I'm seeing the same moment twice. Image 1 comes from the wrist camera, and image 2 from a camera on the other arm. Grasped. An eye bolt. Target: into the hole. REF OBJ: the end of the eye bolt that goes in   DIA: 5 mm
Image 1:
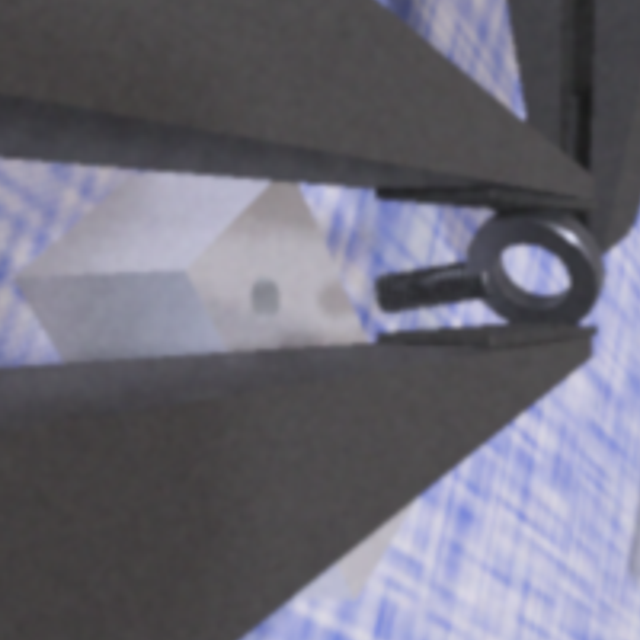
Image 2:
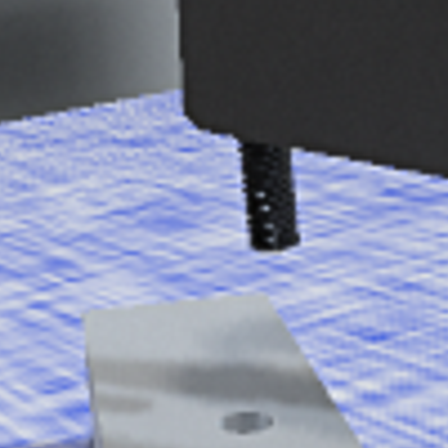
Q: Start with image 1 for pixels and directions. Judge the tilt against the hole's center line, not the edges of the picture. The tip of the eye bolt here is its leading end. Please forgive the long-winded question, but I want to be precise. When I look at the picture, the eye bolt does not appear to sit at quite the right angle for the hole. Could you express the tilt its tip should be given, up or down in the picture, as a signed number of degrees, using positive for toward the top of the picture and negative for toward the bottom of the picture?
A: +6°
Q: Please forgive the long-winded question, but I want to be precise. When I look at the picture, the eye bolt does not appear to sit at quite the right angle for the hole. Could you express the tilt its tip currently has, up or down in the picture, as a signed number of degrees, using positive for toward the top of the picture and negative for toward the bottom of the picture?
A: -6°
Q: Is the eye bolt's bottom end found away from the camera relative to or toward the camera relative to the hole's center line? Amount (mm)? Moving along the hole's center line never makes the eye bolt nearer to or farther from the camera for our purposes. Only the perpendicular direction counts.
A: Toward, 4.1 mm
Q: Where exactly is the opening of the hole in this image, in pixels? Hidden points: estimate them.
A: (265, 298)
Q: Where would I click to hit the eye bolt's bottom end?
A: (384, 294)
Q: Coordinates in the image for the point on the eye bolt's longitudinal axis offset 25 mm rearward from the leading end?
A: (579, 263)
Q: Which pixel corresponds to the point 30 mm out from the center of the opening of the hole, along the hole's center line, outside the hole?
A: (486, 289)
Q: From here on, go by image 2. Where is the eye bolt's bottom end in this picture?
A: (274, 244)
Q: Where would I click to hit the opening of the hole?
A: (245, 422)
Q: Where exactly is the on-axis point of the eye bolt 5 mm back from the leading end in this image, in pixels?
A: (269, 195)
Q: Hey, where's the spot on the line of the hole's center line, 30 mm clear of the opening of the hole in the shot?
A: (228, 130)
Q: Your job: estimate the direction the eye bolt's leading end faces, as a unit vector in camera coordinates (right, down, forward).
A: [0.16, 0.92, 0.37]
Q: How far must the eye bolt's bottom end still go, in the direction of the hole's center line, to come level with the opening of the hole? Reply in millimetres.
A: 19.0 mm
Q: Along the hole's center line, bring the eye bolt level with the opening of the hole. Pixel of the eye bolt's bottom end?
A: (283, 427)
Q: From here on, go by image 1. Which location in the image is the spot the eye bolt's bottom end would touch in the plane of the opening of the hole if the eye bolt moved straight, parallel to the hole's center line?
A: (244, 300)
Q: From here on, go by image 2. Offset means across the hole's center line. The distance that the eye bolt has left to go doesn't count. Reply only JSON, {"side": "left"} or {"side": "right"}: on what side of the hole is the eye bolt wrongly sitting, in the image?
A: {"side": "right"}
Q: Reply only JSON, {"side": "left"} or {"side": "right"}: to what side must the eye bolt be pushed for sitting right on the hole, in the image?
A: {"side": "left"}
